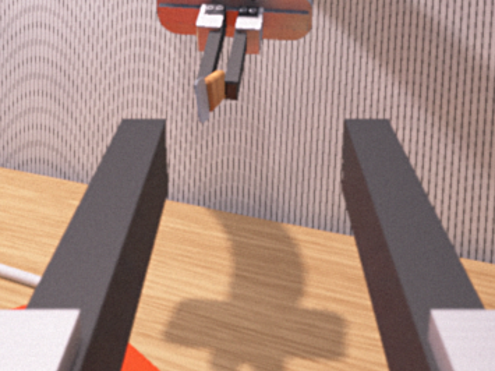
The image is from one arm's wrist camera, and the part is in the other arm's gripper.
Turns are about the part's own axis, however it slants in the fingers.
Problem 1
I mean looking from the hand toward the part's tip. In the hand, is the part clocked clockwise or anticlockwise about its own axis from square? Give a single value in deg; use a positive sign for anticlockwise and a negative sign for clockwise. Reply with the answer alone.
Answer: -11
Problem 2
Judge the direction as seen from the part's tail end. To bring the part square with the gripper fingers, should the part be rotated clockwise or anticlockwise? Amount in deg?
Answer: 11 degrees anticlockwise
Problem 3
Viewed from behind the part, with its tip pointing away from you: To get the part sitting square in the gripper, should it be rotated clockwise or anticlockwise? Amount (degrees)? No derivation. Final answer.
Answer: 11 degrees anticlockwise
